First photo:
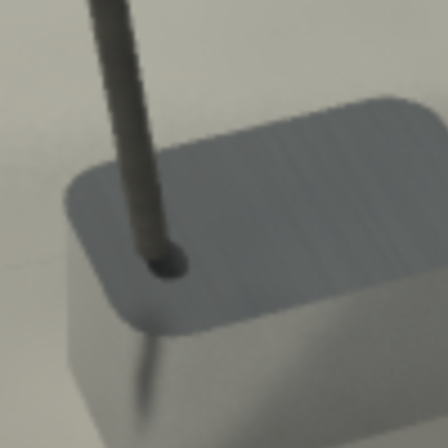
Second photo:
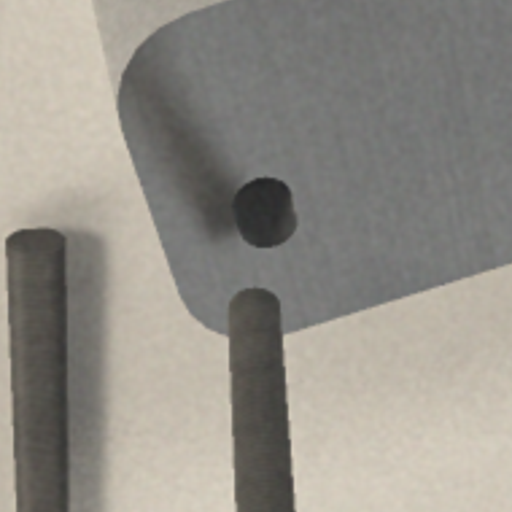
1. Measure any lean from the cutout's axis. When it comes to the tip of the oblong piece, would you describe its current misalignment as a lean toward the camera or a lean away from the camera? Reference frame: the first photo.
Away
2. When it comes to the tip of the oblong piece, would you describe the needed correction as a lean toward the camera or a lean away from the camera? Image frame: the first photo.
Toward
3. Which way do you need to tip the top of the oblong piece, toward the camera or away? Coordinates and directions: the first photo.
away
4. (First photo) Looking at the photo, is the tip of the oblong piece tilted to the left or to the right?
To the right.
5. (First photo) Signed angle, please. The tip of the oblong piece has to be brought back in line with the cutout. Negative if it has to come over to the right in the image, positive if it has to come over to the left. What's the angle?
7°
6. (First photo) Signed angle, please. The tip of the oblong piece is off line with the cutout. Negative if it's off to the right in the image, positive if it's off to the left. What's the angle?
-7°
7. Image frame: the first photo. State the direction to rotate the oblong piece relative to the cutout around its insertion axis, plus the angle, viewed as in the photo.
counterclockwise, 15°
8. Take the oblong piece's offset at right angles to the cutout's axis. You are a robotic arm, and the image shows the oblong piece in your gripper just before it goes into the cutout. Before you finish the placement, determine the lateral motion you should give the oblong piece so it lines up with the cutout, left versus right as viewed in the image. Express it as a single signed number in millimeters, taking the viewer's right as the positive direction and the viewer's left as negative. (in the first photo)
+2.1 mm
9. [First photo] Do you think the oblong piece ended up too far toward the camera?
Yes
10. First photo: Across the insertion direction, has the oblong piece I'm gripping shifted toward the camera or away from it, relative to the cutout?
It has shifted toward the camera.
